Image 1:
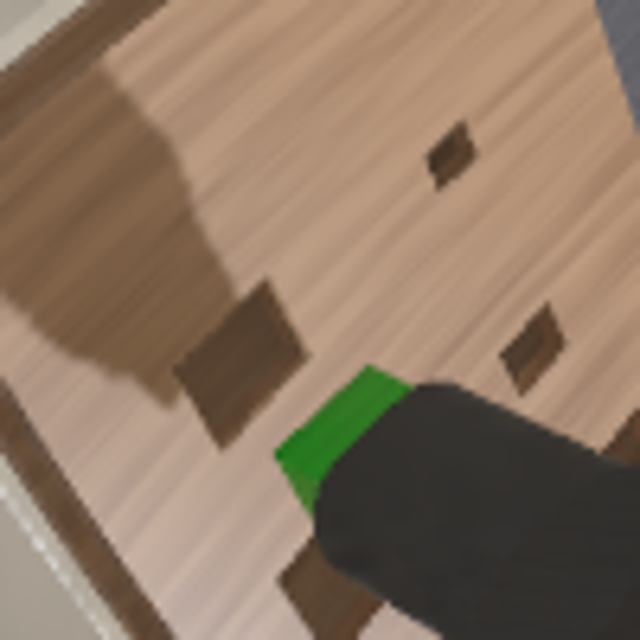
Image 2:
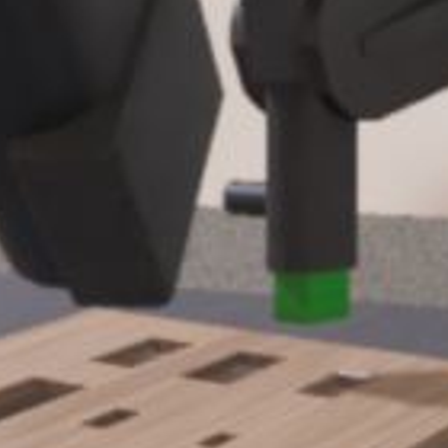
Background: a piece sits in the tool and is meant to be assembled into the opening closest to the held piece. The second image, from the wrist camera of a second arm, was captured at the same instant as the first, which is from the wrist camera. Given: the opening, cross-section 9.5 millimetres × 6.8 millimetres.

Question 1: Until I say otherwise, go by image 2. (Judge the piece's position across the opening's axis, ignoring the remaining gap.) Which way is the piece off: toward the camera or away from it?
Away from the camera, 3 mm.

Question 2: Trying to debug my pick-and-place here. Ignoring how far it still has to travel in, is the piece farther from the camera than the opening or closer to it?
Farther

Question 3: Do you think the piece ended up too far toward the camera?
No

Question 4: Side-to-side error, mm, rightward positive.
-2 mm

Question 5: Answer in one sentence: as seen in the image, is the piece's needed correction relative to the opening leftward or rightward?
Its needed correction is rightward.

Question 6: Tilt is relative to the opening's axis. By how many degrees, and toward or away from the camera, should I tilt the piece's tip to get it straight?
7 degrees, away from the camera.

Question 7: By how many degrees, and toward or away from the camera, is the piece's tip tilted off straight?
7 degrees, toward the camera.

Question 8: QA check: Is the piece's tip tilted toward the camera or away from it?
The tip is tilted 7° toward the camera.

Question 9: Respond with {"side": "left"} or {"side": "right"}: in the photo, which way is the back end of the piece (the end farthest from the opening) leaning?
{"side": "right"}

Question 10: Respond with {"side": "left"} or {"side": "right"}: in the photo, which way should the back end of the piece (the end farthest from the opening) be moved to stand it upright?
{"side": "left"}
